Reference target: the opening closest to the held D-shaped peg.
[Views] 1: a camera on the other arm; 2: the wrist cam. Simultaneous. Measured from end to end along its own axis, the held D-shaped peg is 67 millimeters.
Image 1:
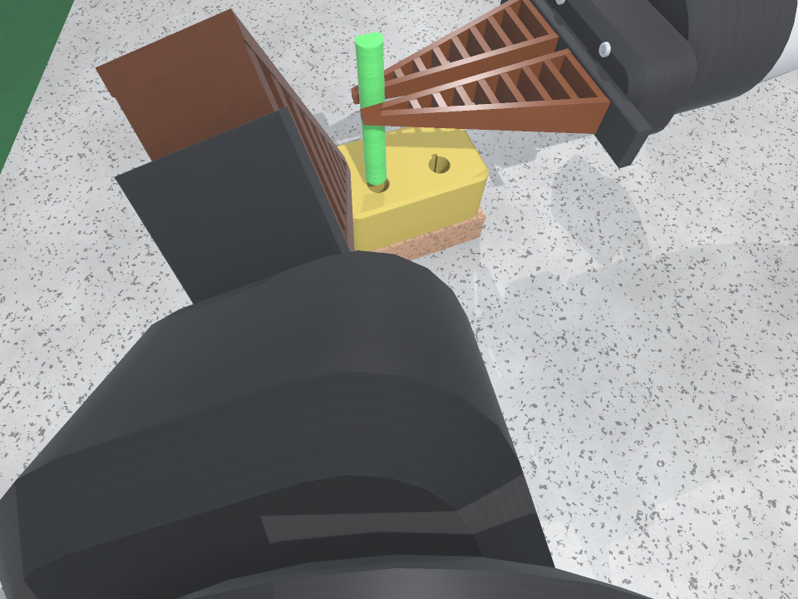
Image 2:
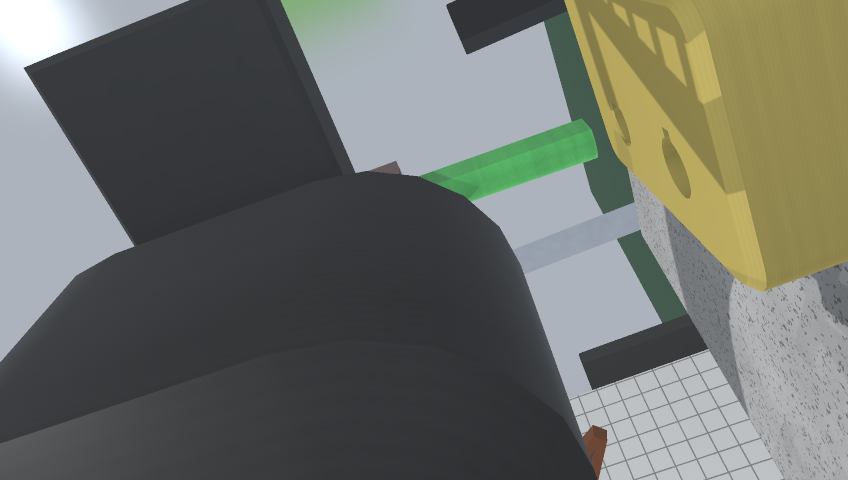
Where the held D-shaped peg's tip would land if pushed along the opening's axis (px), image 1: [376, 185]
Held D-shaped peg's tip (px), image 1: [376, 176]
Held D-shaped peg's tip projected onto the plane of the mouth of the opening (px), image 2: [619, 123]

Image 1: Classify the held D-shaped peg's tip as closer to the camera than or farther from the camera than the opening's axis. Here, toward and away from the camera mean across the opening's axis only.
Closer

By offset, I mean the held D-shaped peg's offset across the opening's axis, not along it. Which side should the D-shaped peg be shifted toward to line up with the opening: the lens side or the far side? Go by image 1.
the far side
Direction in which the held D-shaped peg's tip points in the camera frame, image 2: [0.94, -0.32, -0.12]
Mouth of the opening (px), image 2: [619, 120]
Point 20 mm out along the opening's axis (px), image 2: [526, 159]

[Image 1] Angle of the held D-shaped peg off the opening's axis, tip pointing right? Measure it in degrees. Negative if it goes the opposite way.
1
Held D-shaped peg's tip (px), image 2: [589, 135]
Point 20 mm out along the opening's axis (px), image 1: [377, 153]
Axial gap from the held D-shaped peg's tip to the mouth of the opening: 6 mm
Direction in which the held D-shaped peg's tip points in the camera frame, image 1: [-0.01, 0.47, 0.88]
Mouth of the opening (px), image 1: [378, 183]
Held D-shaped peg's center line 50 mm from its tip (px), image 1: [371, 82]

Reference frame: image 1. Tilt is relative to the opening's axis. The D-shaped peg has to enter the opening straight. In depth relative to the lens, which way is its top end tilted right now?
Away from the lens

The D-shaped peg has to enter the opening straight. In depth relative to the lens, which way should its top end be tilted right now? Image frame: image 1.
Toward the lens

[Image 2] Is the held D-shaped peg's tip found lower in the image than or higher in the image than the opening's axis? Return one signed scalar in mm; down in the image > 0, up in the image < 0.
0

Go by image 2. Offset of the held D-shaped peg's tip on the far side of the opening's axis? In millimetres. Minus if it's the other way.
2

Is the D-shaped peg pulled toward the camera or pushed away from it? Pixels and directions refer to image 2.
pushed
